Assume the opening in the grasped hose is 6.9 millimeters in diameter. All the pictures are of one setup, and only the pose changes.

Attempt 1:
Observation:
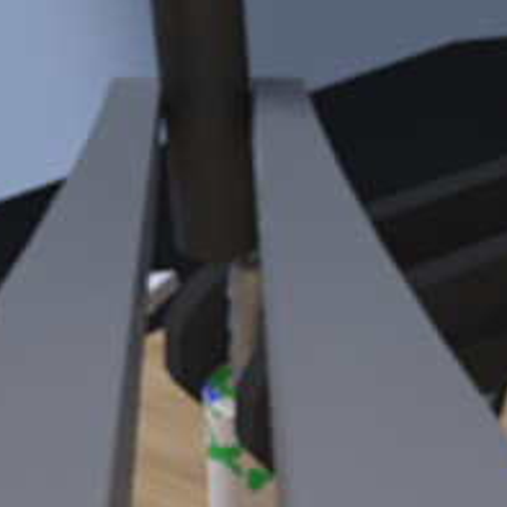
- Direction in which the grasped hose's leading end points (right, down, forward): [0.08, 0.91, 0.41]

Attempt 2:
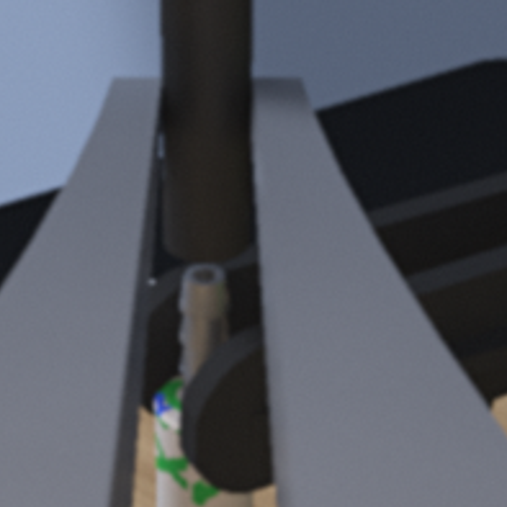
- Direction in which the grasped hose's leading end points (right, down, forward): [0.00, 0.92, 0.40]

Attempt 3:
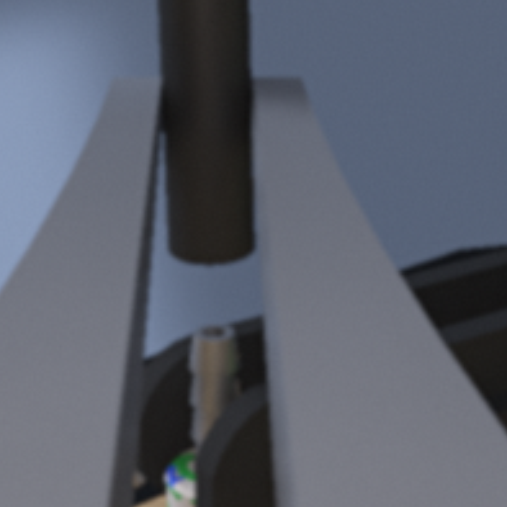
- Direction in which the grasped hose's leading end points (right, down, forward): [0.03, 0.97, 0.24]

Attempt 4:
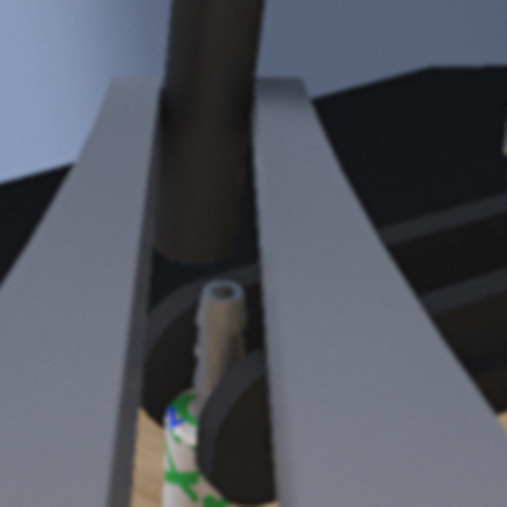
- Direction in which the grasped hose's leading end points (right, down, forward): [-0.10, 0.91, 0.40]

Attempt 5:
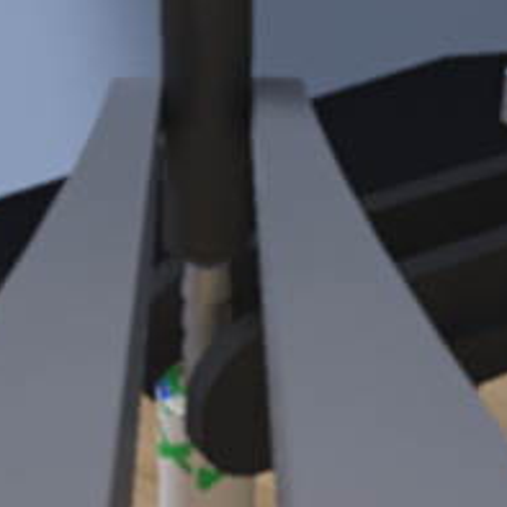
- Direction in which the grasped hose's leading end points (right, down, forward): [0.00, 0.92, 0.40]

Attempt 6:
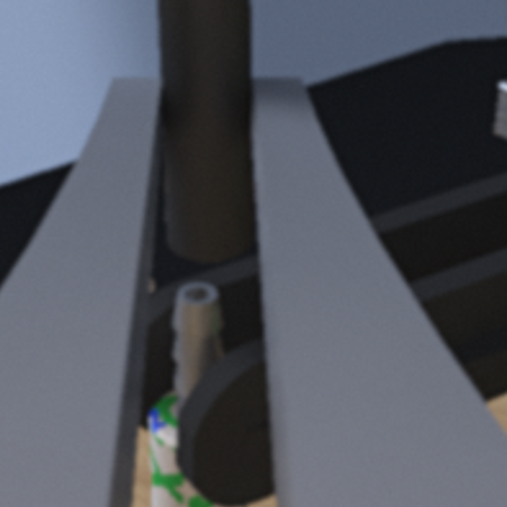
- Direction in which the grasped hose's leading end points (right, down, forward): [0.02, 0.90, 0.44]

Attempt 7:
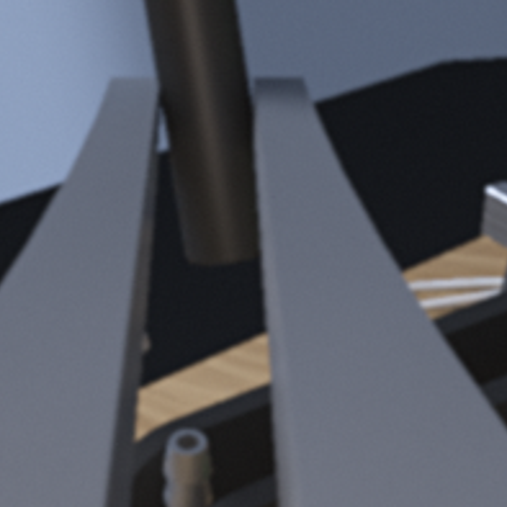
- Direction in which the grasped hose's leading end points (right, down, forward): [0.16, 0.97, 0.16]

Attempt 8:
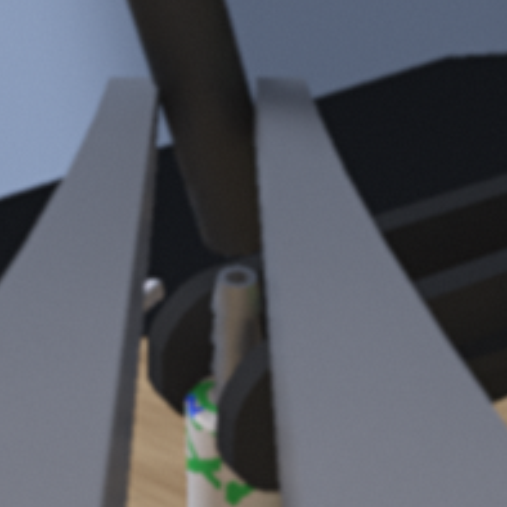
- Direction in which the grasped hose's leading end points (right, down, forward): [0.24, 0.82, 0.52]
